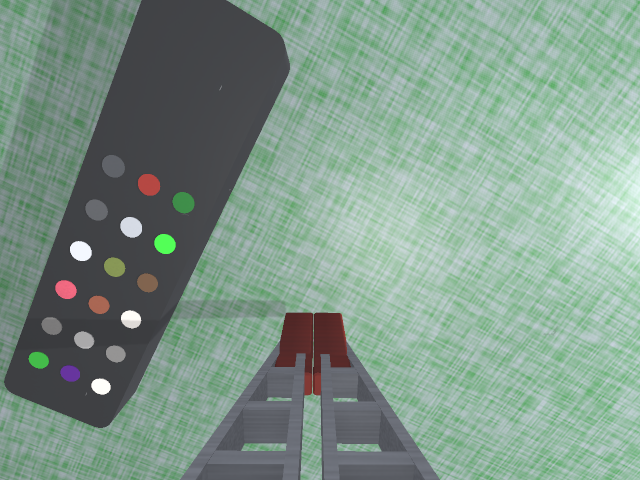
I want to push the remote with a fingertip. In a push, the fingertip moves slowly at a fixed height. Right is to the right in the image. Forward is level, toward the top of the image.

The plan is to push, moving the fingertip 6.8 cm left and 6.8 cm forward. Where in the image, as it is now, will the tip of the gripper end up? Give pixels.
[105, 133]

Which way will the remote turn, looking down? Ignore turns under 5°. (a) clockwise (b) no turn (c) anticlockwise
c

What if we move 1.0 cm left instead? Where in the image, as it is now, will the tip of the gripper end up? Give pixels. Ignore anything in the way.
[288, 320]
